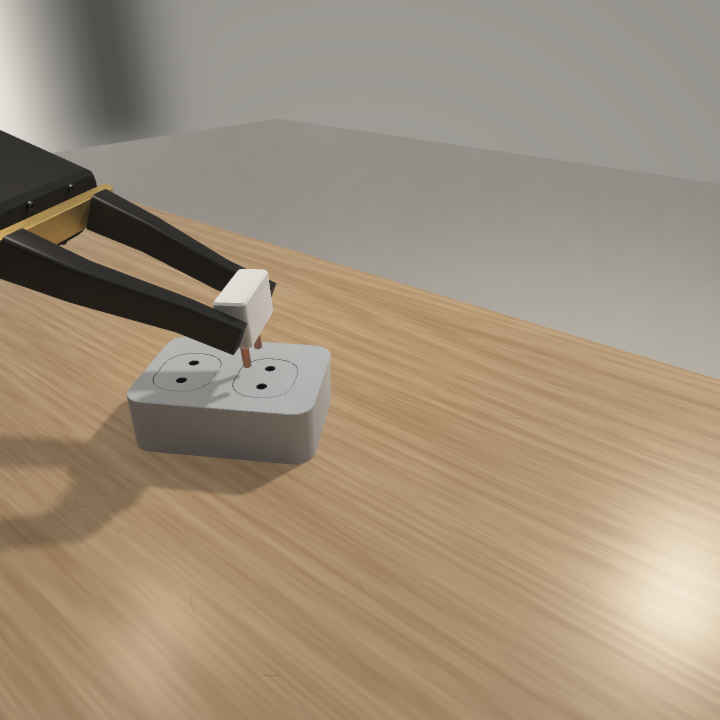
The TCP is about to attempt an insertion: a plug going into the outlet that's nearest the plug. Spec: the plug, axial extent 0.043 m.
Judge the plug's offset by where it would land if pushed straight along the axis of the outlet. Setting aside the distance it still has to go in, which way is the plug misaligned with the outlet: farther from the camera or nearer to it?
Farther
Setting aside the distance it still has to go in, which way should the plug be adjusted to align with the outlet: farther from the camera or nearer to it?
Nearer
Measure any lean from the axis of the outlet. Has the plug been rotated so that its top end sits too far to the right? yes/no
no
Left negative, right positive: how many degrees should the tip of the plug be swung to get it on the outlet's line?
-4°
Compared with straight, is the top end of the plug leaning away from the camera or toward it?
Toward
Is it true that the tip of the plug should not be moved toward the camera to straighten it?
No
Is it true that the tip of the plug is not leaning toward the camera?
Yes
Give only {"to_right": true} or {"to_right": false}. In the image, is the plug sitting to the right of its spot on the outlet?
{"to_right": false}
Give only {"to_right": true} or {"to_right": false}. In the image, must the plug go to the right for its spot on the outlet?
{"to_right": true}
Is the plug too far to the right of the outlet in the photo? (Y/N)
N
